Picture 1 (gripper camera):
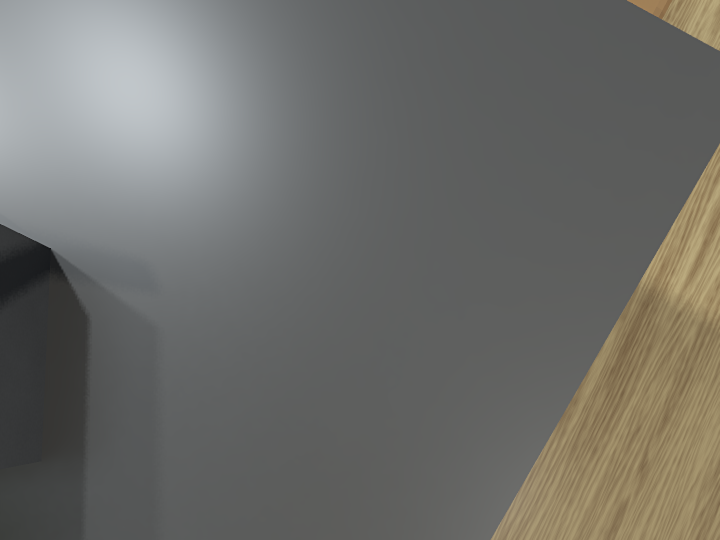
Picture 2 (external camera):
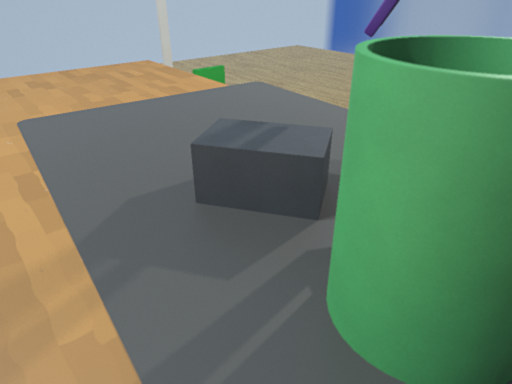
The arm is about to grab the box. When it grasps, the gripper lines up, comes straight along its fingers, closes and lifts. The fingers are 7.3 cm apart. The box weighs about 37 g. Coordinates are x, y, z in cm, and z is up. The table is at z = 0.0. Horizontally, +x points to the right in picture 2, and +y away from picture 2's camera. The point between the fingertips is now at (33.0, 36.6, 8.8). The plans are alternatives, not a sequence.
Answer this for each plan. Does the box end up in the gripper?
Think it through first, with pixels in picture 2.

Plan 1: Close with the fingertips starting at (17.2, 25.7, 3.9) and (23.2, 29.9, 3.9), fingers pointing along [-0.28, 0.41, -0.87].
Open fingertips: (145, 139) and (247, 117)
Their height above the table: 3.9 cm
Way in: clear.
The fingers overlap it by 0.3 cm from their tips.
They meet a corner or a slope.
That's too steep for friction to hold.
Answer: No

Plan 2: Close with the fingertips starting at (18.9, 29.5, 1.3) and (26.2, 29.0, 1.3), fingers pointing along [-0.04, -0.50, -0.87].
Open fingertips: (187, 154) and (289, 157)
Their height above the table: 1.3 cm
Way in: clear.
The fingers overlap it by 1.0 cm from their tips.
They meet a corner or a slope.
That's too steep for friction to hold.
Answer: No

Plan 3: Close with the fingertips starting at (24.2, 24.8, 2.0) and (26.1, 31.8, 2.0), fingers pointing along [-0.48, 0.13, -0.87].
Open fingertips: (263, 174) and (286, 133)
Their height above the table: 2.0 cm
Way in: a finger hits the box at (287, 147).
Answer: No

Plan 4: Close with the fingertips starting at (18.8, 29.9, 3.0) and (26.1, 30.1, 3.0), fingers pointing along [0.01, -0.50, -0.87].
Open fingertips: (184, 130) and (288, 129)
Their height above the table: 3.0 cm
Way in: clear.
Between the pads: nothing. They close 0.2 cm to the side of it.
Answer: No

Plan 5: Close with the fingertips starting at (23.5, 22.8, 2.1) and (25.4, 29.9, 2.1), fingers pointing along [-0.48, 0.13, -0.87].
Open fingertips: (250, 189) and (277, 142)
Their height above the table: 2.1 cm
Way in: clear.
The fingers overlap it by 2.4 cm from their tips.
Width at the pads: 4.8 cm
Once gripped, the pads press on it head-on.
Weight: about 37 g
Center of mass: (264, 165)
The pads can hold that.
Answer: Yes
